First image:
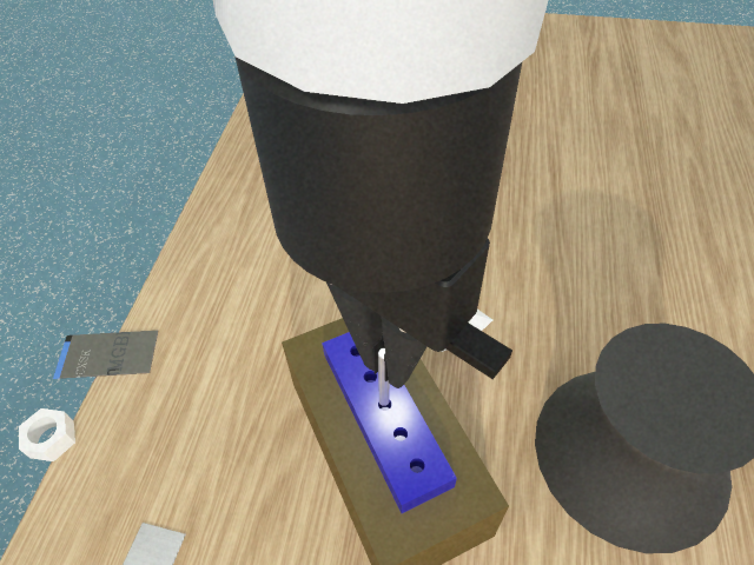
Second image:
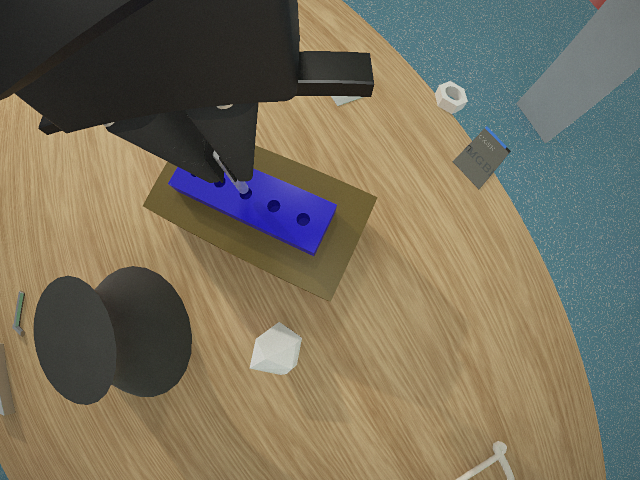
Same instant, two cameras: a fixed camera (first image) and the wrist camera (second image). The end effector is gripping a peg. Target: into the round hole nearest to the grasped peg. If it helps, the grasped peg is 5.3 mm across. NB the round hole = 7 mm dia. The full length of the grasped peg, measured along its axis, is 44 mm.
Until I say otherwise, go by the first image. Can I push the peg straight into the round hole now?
Yes. It's lined up and straight, so push it straight in.
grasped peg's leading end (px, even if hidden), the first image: x=384, y=401
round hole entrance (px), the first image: x=384, y=404
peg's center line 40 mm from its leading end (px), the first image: x=384, y=358
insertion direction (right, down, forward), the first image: [0.02, 0.61, 0.79]
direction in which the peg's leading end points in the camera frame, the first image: [0.01, 0.63, 0.78]
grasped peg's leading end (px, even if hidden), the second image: x=243, y=189
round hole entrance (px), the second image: x=245, y=193
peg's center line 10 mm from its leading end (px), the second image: x=239, y=182
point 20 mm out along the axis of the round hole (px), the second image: x=236, y=179
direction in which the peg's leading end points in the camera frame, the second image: [0.00, 0.16, 0.99]
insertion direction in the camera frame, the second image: [0.00, 0.18, 0.98]
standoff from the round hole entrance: 0.0046 m
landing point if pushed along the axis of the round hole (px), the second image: x=245, y=192
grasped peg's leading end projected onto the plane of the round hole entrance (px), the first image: x=384, y=405
